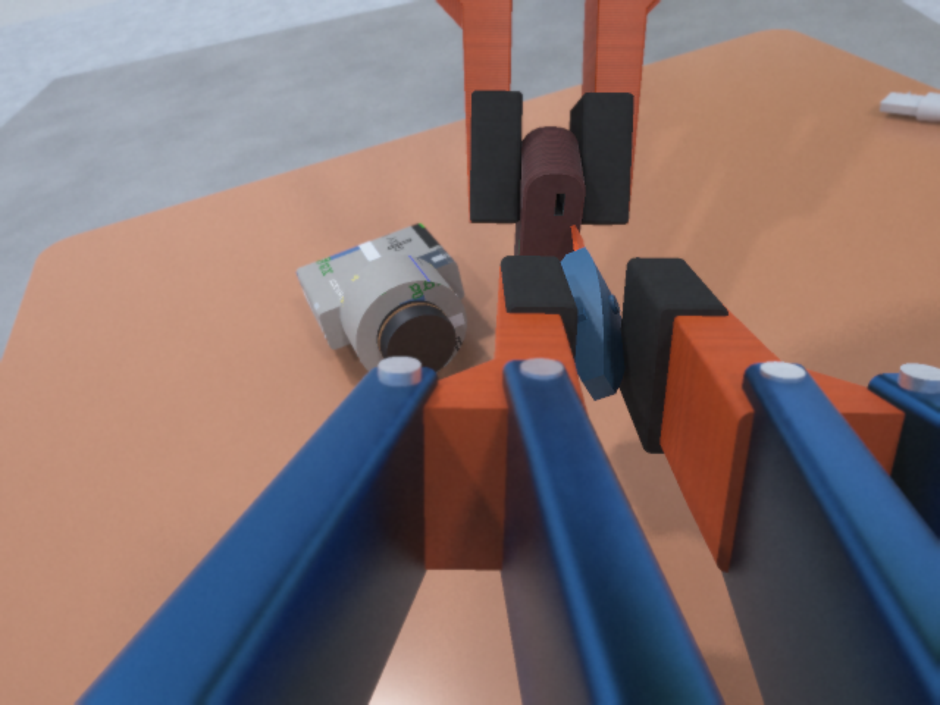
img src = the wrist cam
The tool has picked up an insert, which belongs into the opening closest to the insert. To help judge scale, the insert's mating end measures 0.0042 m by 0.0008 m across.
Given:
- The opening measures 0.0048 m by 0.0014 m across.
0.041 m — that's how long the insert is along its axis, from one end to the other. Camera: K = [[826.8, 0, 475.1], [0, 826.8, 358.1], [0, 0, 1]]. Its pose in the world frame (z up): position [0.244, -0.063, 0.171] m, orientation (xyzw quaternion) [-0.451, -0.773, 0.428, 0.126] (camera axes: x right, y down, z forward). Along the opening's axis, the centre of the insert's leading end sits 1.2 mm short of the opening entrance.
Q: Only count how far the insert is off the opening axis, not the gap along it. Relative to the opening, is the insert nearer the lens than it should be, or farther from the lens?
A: Farther

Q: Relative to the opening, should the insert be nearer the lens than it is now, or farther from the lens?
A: Nearer

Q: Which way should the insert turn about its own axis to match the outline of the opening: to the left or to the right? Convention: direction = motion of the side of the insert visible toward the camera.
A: right

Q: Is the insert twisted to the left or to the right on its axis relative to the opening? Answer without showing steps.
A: left

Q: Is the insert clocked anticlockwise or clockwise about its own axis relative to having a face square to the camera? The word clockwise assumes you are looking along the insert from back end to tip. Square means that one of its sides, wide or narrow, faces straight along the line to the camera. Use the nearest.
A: anticlockwise

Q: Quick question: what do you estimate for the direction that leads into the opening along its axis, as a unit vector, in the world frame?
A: [-0.83, -0.55, 0.13]

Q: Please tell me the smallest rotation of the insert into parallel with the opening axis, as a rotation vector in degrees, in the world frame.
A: [0, 0, 0]

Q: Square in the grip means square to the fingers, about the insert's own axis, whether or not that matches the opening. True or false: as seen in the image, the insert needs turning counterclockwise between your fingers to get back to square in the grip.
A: False

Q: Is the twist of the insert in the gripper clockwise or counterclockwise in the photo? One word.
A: counterclockwise

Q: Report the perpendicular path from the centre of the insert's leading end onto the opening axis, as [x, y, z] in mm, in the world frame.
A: [2.0, -1.7, 6.1]

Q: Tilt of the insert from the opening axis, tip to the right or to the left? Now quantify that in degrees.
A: 0°

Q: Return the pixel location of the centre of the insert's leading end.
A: (577, 232)

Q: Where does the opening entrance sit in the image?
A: (559, 204)

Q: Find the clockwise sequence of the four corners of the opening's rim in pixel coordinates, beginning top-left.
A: (557, 194), (564, 194), (562, 215), (554, 215)

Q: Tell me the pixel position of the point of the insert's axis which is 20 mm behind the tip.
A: (586, 301)

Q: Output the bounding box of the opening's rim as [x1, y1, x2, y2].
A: [554, 194, 564, 215]

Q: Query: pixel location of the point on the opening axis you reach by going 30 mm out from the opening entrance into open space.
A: (572, 311)

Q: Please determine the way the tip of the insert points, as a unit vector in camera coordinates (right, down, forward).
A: [0.00, -0.71, 0.70]

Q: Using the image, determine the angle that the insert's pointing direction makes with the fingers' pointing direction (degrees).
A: 23

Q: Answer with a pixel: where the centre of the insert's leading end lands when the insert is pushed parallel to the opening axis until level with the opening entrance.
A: (576, 229)
